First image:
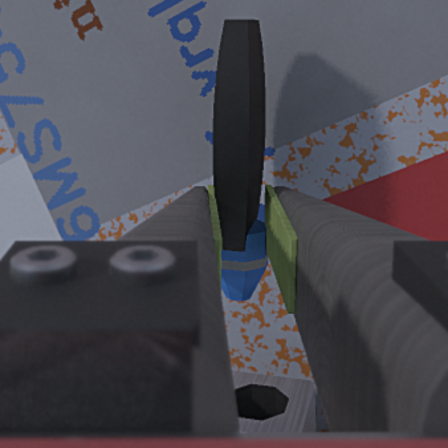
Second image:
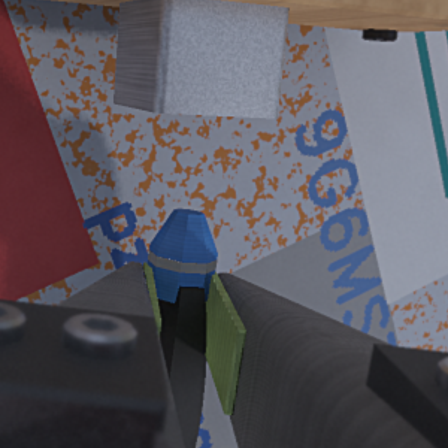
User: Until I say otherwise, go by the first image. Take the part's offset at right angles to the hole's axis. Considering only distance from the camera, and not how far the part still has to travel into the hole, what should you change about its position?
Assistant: Move it closer to the camera

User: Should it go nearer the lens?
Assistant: Yes

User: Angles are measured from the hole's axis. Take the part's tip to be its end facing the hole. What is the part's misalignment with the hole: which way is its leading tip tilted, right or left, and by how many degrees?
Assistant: Left, 3.3 degrees

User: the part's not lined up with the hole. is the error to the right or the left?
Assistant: to the left

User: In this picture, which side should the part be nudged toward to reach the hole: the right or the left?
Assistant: It should be nudged toward the right.
